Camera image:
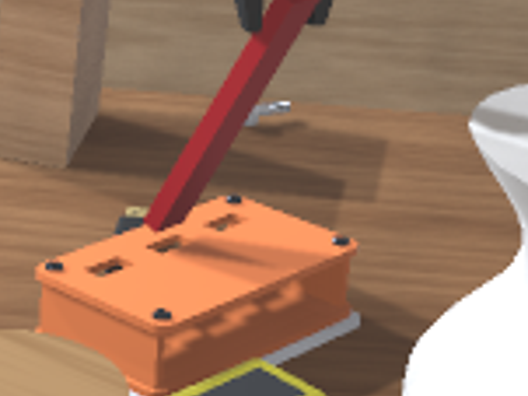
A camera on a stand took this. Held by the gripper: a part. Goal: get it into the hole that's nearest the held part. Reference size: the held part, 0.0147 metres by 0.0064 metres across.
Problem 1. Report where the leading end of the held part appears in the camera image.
(163,221)
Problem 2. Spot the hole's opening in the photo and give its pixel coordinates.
(169,243)
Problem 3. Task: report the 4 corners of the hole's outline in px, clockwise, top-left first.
(143,246), (177,233), (195,241), (161,254)
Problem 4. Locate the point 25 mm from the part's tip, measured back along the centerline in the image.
(195,167)
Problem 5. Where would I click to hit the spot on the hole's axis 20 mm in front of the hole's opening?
(173,187)
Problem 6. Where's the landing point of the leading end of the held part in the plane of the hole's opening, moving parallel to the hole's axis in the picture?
(162,242)
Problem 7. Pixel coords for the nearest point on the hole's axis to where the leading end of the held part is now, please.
(170,223)
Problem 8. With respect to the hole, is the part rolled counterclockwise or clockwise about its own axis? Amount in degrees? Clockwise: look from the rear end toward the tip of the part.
Hard to tell from this view: probably between 5 degrees clockwise and 32 degrees counterclockwise. A closer look or another angle would help.
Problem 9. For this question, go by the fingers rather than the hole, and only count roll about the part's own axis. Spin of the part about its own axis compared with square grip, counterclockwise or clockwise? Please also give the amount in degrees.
Unclear from this view: somewhere between 3 degrees clockwise and 34 degrees counterclockwise. I'd look again from closer, or from another side.
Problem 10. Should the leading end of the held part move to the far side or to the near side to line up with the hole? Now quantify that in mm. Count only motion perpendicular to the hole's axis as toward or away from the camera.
Hard to tell from this view: somewhere between 5.0 mm to the near side and 8.0 mm to the far side. I'd look again from closer, or from another side.
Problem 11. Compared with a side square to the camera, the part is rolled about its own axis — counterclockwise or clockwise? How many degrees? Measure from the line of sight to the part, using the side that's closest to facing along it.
Can't tell exactly from this view: probably between 32 degrees clockwise and 5 degrees counterclockwise. A closer look or another angle would help.
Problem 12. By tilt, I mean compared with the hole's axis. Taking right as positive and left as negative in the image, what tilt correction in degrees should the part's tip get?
22°
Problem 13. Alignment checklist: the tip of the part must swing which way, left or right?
right
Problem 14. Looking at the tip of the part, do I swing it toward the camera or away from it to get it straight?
Toward
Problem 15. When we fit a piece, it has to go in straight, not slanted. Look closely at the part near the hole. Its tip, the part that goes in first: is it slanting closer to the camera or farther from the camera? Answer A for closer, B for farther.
B
